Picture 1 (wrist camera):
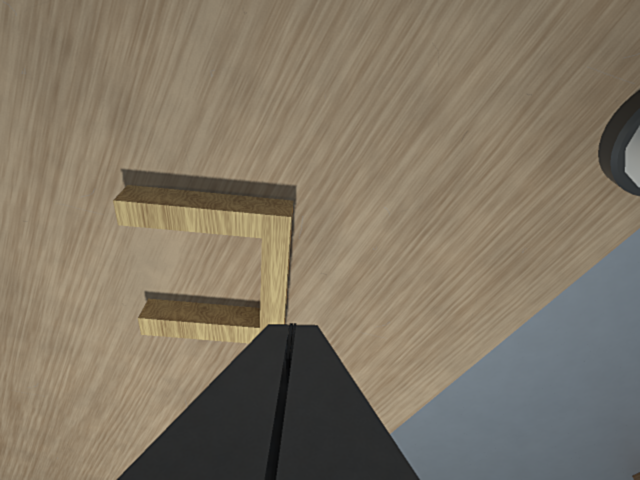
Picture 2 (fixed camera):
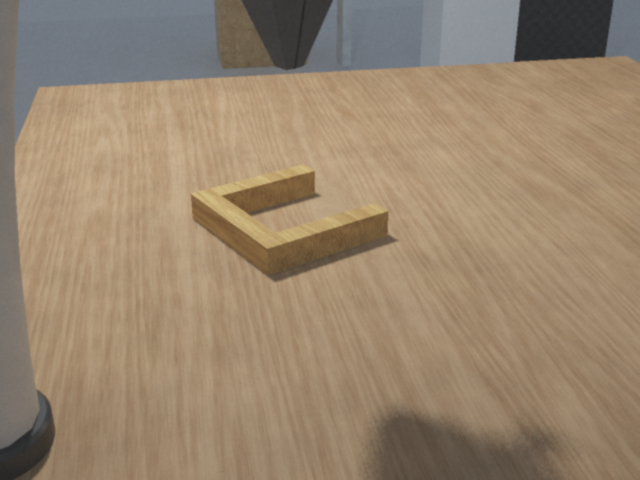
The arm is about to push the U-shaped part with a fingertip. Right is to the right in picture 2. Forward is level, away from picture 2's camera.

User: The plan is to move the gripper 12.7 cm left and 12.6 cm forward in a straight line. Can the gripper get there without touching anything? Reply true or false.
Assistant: true
